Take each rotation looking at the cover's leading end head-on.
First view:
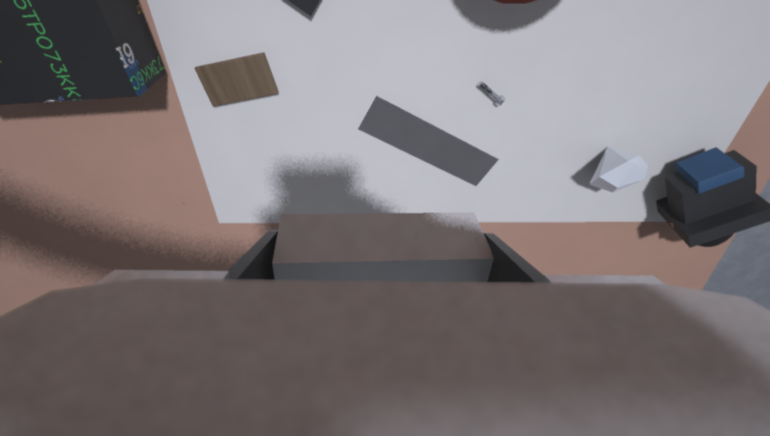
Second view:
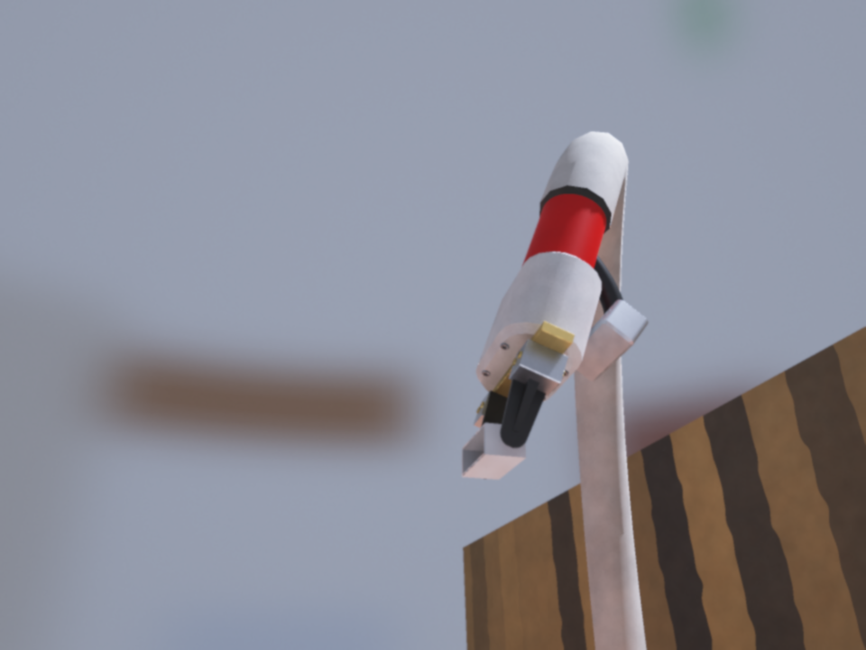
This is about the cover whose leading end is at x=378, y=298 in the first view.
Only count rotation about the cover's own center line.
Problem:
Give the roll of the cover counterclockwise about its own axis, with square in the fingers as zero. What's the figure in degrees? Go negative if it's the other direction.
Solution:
-4

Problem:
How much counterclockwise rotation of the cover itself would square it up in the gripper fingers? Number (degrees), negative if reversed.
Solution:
4
